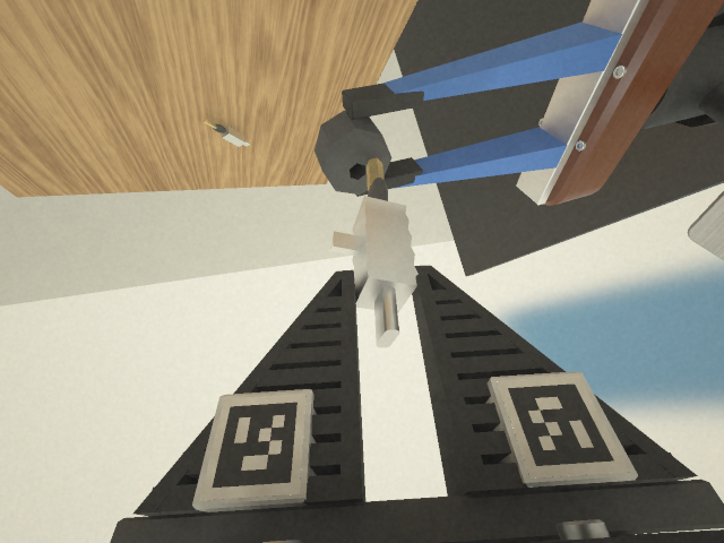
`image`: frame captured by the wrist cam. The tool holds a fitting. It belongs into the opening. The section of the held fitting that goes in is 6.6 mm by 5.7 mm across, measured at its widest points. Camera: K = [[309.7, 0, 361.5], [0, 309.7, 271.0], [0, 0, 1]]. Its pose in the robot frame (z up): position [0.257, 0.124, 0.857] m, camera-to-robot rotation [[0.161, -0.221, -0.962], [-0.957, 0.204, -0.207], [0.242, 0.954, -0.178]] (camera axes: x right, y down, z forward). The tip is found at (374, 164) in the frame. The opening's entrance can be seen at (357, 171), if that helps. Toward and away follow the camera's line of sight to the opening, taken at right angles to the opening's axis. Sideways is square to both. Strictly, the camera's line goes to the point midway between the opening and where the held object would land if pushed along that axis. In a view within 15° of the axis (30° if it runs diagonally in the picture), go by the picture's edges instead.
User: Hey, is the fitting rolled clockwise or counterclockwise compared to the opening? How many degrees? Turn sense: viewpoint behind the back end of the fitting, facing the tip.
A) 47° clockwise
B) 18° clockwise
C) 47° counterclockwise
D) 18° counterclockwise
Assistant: B

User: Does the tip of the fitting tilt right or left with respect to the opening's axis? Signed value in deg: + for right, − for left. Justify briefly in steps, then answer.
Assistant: Tip at (374, 164)
50 mm back along its center line: (381, 255)
If it were straight, that would be at (426, 248)
The difference has a component of 42.1 px left
At about 3.37 px/mm, that's 42.1 / 3.37 = 12.5 mm
Its back end leans asin(12.5 / 50) = 14° that way, so its tip points right
So: 14

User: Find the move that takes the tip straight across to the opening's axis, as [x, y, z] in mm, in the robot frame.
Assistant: [-3.4, 6.2, 1.9]

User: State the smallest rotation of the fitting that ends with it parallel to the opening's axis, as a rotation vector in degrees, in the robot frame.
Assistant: [14, 1, -8]

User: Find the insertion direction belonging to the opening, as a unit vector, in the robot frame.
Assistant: [-0.48, 0.00, -0.87]
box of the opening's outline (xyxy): [349, 163, 365, 179]
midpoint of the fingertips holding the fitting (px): (383, 278)
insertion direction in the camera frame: [-0.29, -0.73, 0.62]
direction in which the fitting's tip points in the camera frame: [-0.02, -0.77, 0.64]
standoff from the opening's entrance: 2.4 mm
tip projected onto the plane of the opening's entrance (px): (372, 161)
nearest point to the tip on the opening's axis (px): (359, 174)
